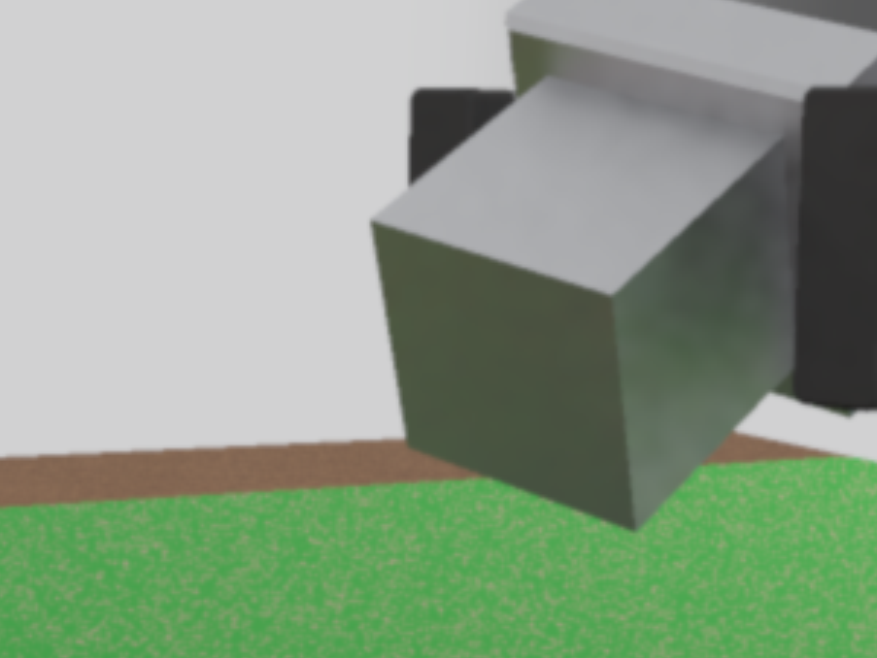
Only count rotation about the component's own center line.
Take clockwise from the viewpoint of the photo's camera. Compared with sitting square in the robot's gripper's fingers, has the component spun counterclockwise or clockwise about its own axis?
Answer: clockwise

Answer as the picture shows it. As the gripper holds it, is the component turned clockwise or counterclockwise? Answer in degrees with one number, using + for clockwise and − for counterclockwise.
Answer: 16

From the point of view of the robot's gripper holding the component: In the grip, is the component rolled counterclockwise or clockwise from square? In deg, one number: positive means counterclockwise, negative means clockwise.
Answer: 16
